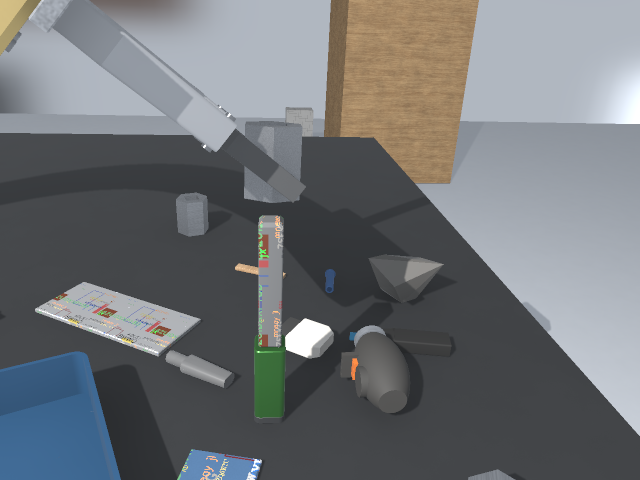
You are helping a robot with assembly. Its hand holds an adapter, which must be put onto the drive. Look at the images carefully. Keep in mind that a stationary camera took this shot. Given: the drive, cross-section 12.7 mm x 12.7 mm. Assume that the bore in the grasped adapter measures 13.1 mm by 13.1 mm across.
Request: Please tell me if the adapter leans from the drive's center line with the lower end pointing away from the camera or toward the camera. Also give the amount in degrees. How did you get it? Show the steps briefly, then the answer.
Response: Lower end at (271, 196)
30 mm back along its center line: (273, 136)
If it were straight, that would be at (272, 138)
The difference has a component of 2.1 px away from the camera
At about 0.52 px/mm, that's 2.1 / 0.52 = 4.0 mm
Its rear end leans asin(4.0 / 30) = 8° that way, so its lower end points toward the camera
Answer: 8° toward
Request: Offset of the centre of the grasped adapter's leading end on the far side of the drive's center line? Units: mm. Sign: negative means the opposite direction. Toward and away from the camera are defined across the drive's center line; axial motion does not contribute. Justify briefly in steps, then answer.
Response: Lower end at (271, 196), drive at (271, 219)
Gap along the axis ≈ 9.3 mm
Pushed straight on, it lands at (271, 212)
Its miss has a component of 6.1 px away from the camera
Scale that way ≈ 0.75 px/mm
Offset = 6.1 / 0.75 = 8.1 mm
Answer: 8.1
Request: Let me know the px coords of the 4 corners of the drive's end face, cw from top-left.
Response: (261, 214), (281, 215), (281, 223), (260, 222)
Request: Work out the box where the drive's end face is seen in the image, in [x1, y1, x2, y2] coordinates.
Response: [260, 214, 281, 223]
